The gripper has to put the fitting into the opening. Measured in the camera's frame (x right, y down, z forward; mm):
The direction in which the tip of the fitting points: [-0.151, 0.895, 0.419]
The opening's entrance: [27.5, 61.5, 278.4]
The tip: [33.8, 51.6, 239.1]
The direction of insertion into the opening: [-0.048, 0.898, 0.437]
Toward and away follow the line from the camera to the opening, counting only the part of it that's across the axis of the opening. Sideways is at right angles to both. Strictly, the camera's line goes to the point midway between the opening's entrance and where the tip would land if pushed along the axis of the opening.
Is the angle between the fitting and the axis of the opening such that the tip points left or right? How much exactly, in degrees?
left, 5.7 deg

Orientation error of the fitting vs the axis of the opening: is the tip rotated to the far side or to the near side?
near side

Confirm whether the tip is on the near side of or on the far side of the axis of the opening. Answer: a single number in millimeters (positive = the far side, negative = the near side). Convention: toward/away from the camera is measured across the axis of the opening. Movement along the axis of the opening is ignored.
-29.6

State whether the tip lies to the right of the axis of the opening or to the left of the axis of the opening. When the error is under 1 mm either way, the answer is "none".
right
